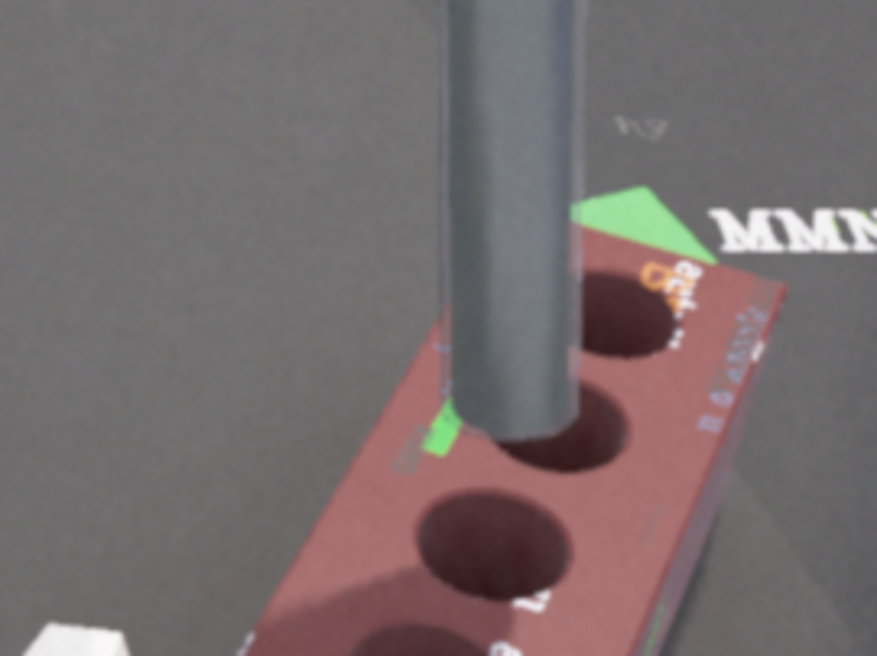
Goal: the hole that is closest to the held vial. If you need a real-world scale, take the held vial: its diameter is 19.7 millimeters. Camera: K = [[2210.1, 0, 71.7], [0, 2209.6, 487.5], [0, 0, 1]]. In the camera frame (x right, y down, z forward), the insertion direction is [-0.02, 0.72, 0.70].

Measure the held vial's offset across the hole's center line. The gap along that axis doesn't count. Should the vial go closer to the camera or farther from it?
Farther
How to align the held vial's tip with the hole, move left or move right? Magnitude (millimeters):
2 mm right
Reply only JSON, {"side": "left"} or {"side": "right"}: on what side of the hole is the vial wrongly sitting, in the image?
{"side": "left"}
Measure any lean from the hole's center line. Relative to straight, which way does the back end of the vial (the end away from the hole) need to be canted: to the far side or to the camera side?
Camera side
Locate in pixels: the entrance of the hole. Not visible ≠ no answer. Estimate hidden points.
x=493, y=542
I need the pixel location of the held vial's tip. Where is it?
x=508, y=416
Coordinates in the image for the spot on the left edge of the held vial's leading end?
x=447, y=414
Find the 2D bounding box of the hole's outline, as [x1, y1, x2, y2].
[417, 490, 569, 598]
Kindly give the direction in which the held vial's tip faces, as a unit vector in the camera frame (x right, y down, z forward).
[0.08, 0.90, 0.43]
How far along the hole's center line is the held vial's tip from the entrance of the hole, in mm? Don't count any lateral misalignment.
27 mm
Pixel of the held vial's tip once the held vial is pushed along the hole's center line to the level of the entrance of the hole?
x=481, y=546
